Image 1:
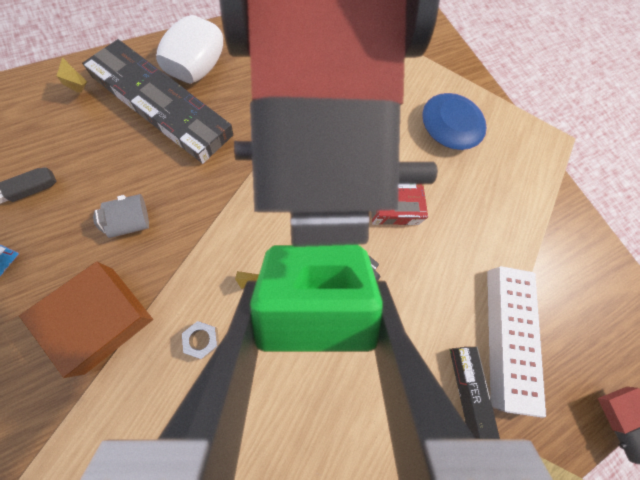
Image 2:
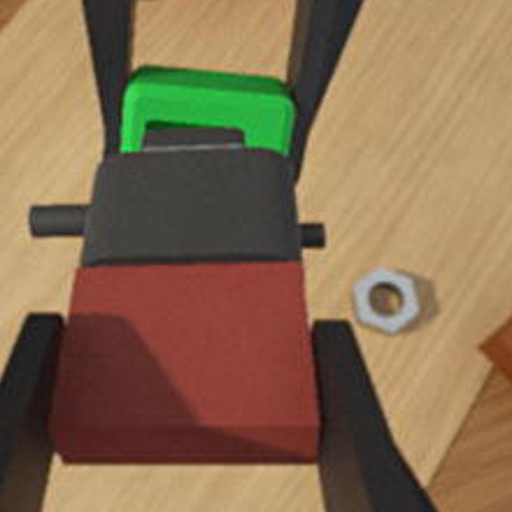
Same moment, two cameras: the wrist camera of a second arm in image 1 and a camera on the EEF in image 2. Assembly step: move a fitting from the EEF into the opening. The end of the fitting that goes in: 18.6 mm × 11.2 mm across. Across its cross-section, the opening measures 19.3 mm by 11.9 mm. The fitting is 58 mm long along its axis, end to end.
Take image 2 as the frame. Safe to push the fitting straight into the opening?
No. Swing the fitting's tail end 19° toward the camera, pivoting on its tip. Turn it 9° clockwise, as seen from its tail end. Shift the fitting 1 mm left and 5 mm away from the camera. Then push it straight in.
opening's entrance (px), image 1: (327, 276)
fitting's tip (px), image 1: (326, 242)
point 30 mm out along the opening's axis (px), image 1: (329, 171)
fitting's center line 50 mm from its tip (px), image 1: (325, 23)
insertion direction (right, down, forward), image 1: [0.00, 0.89, 0.45]
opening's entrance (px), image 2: (189, 150)
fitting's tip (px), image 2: (194, 151)
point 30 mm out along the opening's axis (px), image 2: (188, 218)
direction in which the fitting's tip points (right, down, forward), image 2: [0.04, -0.70, 0.71]
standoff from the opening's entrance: 14 mm
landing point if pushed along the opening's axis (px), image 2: (194, 125)
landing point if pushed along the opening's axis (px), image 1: (326, 288)
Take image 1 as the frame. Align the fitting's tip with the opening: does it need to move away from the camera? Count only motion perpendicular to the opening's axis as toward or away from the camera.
yes
